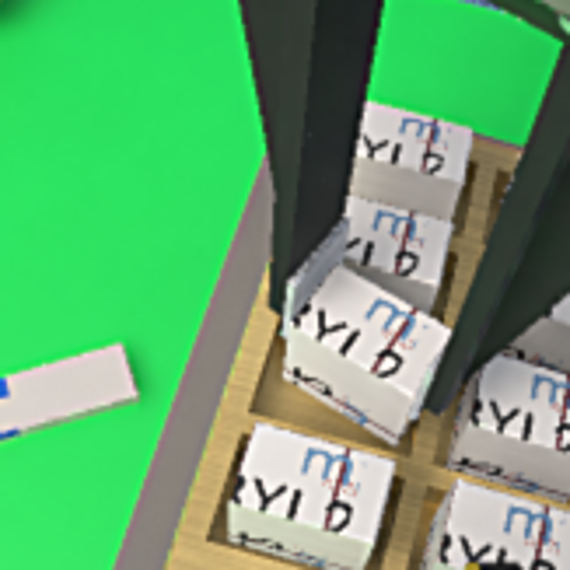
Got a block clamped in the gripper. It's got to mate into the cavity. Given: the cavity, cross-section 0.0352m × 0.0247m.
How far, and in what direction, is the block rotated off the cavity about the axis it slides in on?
17 degrees clockwise
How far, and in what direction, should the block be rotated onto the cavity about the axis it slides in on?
17 degrees counterclockwise
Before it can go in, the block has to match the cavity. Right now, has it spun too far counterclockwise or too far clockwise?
clockwise
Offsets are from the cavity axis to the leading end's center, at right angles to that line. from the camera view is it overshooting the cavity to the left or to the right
to the right
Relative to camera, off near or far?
Far
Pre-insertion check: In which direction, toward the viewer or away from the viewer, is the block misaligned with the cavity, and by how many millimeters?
Away from the viewer, 1.5 mm
